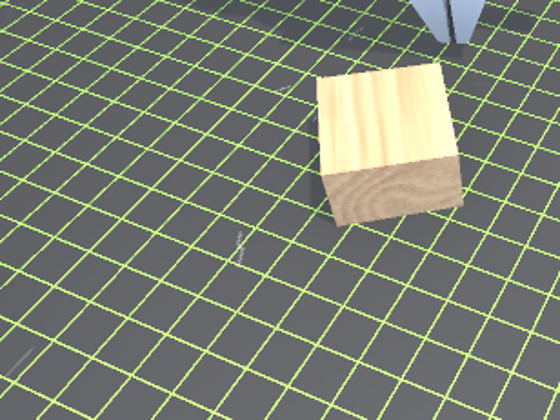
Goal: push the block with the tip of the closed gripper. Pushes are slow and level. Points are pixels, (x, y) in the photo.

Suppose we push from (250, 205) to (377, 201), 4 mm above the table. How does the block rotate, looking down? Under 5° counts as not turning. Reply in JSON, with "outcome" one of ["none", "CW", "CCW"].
{"outcome": "CCW"}
